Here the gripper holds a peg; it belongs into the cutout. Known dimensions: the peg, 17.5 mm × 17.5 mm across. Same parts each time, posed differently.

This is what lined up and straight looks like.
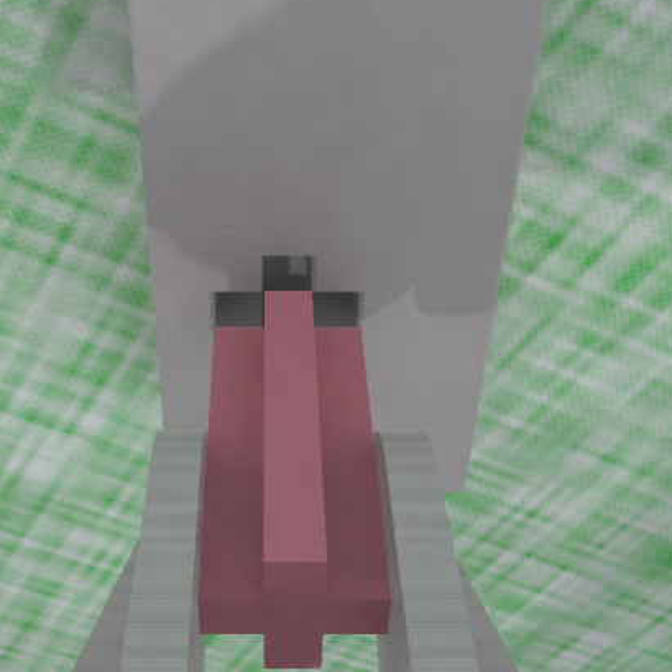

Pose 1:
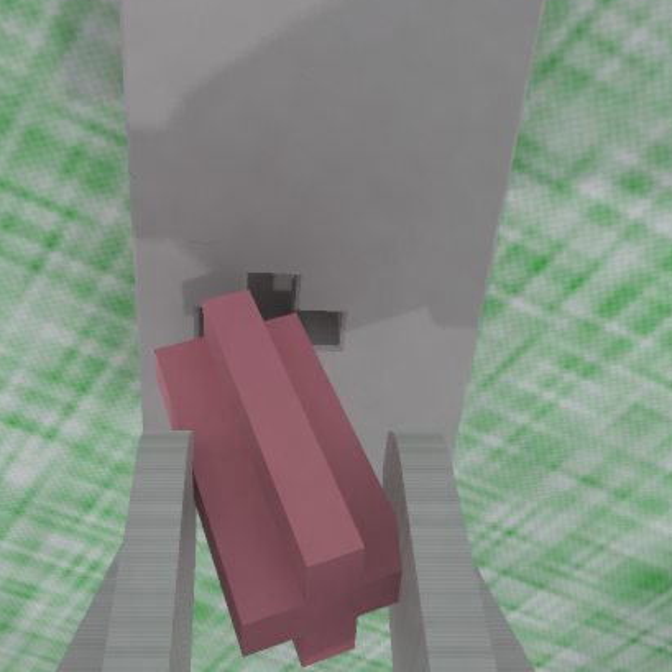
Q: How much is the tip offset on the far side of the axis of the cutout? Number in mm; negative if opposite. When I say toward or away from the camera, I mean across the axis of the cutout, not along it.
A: -2.2
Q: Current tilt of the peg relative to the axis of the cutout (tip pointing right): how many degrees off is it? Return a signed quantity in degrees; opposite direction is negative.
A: -20
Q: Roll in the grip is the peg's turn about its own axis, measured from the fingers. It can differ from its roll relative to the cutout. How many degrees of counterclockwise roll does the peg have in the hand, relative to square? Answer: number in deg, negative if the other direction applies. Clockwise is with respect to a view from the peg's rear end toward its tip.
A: 0
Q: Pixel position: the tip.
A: [227, 346]
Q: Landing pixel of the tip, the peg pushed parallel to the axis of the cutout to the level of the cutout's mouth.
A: [229, 315]

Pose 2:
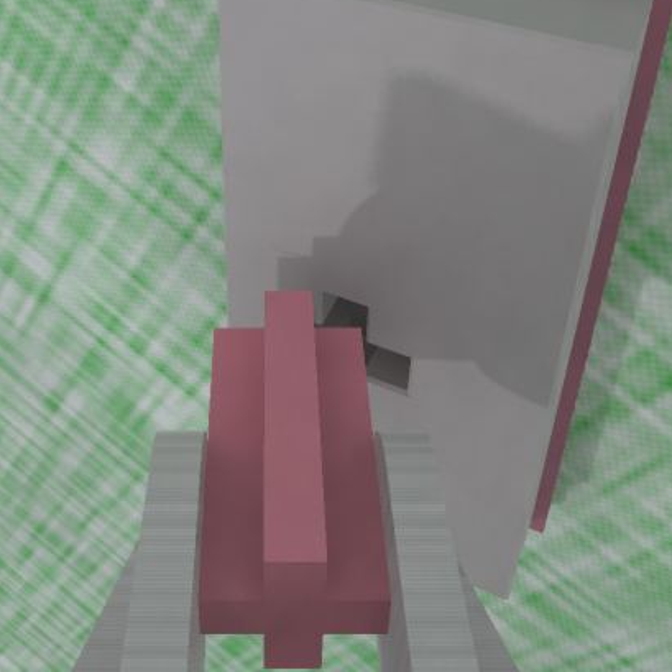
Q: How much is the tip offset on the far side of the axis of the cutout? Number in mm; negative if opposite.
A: -4.3
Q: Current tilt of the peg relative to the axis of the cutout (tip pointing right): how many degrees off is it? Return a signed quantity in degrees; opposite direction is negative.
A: -25
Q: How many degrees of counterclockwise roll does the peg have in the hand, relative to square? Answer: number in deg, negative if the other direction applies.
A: 0
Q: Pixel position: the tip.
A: [287, 344]
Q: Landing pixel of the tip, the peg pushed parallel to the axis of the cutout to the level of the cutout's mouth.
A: [310, 307]

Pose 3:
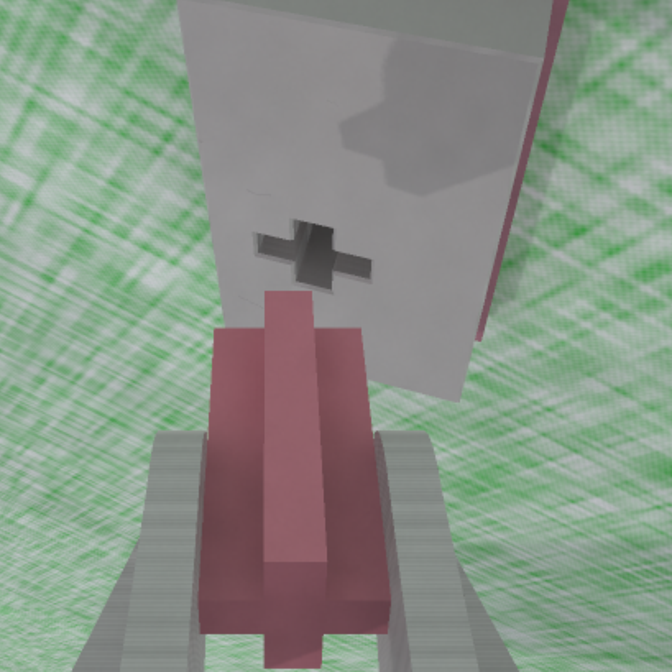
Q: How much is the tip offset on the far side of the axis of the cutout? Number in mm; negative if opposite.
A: -21.0
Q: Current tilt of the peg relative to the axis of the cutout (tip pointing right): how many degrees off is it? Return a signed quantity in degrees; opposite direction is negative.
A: -14
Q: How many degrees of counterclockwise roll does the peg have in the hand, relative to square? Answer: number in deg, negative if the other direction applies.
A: 0
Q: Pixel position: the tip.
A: [287, 344]
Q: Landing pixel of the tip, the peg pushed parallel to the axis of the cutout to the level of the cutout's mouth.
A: [336, 183]

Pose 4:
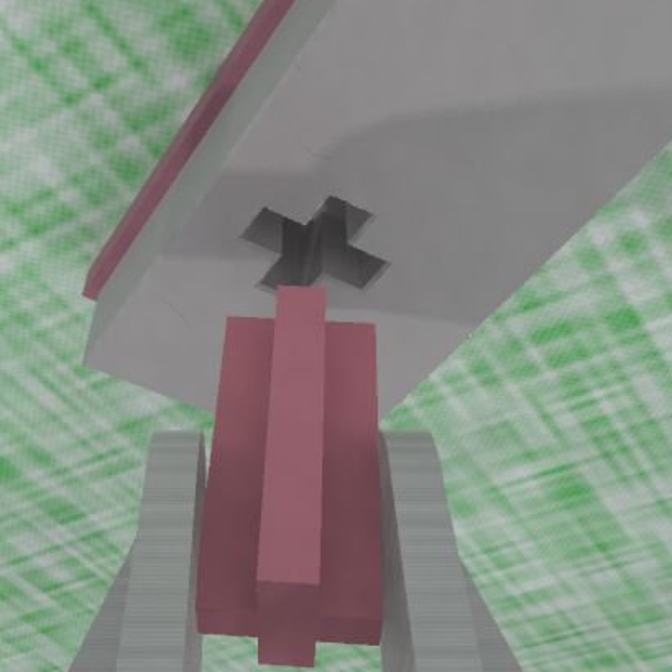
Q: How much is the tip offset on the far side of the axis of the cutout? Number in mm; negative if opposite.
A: 3.0
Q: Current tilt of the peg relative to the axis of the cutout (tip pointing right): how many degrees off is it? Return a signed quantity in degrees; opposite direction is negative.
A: 1
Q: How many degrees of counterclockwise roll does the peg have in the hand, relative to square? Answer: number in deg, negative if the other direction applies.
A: 0
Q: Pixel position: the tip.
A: [300, 334]
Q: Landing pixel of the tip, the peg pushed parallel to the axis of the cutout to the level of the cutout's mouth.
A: [301, 268]

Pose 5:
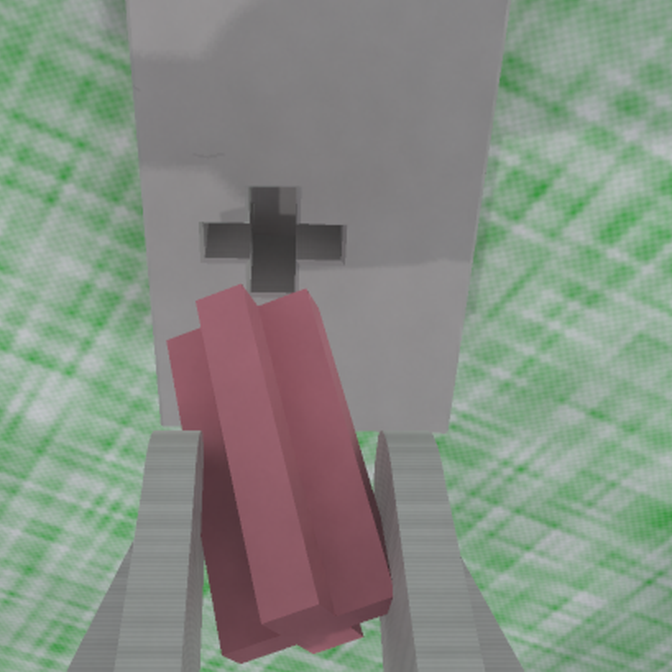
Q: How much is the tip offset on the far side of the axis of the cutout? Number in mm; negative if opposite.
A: 0.2
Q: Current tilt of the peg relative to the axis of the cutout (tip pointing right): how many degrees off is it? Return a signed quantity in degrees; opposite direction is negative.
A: -15
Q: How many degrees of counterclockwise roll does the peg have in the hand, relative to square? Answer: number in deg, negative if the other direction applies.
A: 18
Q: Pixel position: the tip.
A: [243, 324]
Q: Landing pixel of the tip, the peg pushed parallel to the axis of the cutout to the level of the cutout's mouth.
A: [248, 244]

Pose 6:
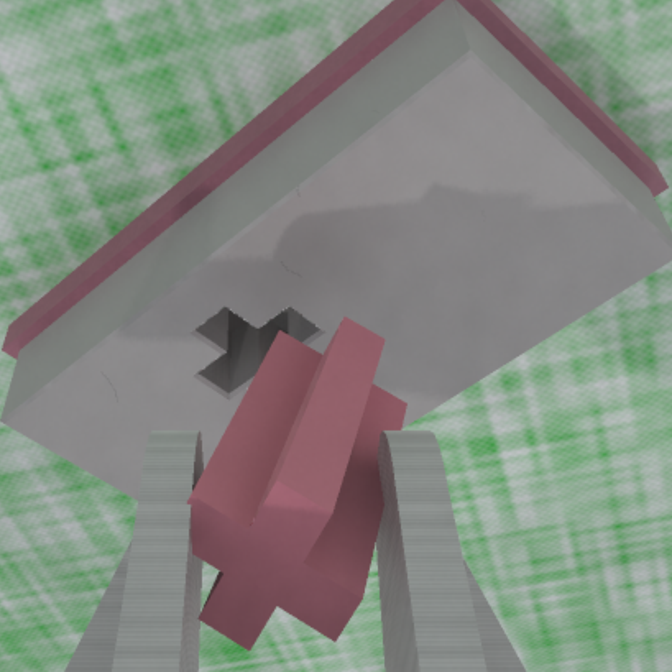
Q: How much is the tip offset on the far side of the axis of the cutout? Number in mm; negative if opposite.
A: -8.2
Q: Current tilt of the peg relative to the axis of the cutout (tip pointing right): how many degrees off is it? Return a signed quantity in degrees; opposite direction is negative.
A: 14
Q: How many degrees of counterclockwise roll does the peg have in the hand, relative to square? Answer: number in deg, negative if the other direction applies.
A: -25
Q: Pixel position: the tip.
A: [333, 383]
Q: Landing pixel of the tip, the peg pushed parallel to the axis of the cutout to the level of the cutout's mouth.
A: [327, 309]

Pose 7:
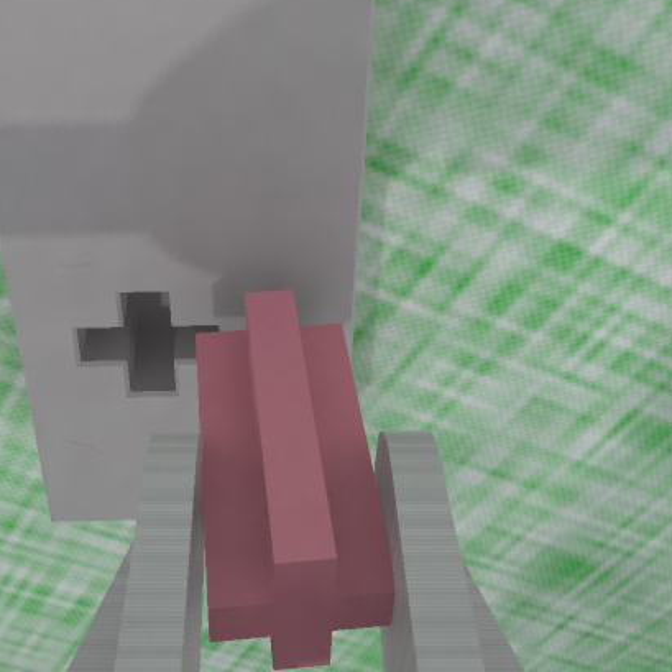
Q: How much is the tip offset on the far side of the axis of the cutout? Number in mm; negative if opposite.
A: -6.4
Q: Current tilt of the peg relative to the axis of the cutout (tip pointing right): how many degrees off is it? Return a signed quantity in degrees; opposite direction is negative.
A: -4
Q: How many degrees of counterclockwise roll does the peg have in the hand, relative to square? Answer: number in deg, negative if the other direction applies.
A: 0
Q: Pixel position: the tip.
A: [269, 344]
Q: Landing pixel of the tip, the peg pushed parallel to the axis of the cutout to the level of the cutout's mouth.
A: [267, 312]
